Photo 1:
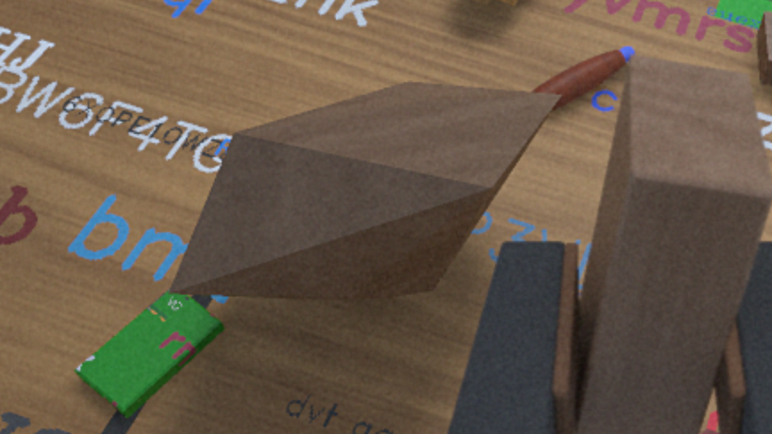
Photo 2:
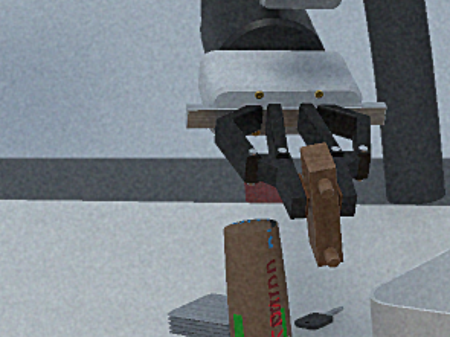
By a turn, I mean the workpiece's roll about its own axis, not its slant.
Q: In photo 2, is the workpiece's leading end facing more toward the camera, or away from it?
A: Toward
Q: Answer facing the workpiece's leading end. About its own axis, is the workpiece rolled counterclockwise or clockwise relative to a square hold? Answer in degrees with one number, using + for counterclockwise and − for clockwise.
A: 10
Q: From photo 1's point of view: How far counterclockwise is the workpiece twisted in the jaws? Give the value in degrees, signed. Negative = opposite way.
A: -10
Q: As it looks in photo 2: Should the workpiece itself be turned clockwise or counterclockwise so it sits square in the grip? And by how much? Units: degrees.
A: 10° clockwise
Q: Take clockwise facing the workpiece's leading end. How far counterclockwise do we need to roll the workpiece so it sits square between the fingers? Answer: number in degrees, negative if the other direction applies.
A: -10
